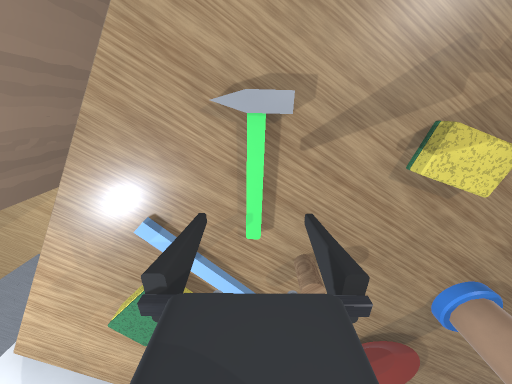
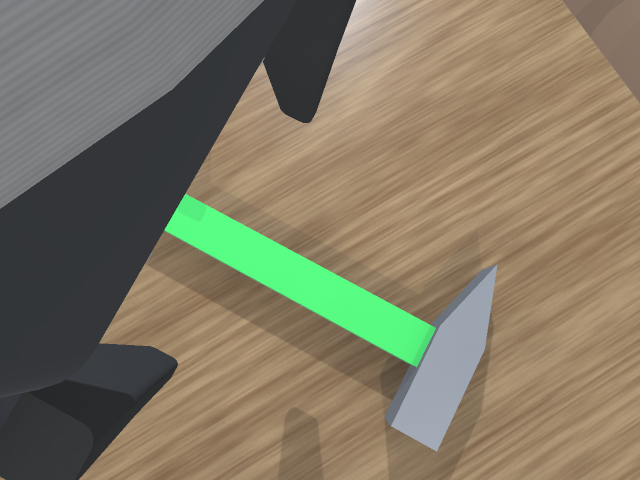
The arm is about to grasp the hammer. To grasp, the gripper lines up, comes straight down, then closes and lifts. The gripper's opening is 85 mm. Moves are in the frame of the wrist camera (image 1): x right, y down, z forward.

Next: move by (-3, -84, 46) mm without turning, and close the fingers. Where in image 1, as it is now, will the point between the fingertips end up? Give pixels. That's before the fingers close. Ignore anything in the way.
(253, 136)

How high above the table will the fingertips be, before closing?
6 mm

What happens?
It's held firmly, and lifts cleanly.

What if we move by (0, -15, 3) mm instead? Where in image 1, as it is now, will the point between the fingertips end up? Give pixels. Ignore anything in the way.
(255, 200)

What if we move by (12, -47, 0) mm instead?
(269, 163)

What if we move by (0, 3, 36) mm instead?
(255, 216)

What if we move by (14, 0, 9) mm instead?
(270, 216)

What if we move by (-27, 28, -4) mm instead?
(223, 251)

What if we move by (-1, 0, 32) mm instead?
(254, 214)
